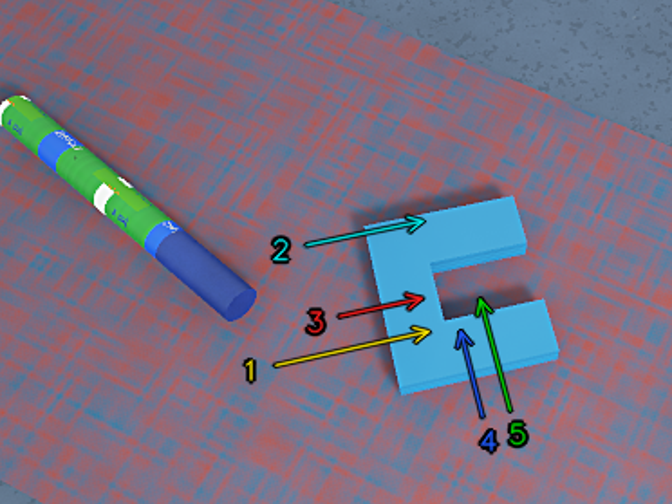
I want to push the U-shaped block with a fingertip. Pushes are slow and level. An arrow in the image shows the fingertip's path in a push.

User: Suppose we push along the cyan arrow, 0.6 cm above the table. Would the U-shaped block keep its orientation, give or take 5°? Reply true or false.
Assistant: false

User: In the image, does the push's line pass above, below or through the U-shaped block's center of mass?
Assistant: Above it

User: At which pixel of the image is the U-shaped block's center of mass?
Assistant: (450, 293)

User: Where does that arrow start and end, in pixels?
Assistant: From (306, 245) to (422, 221)
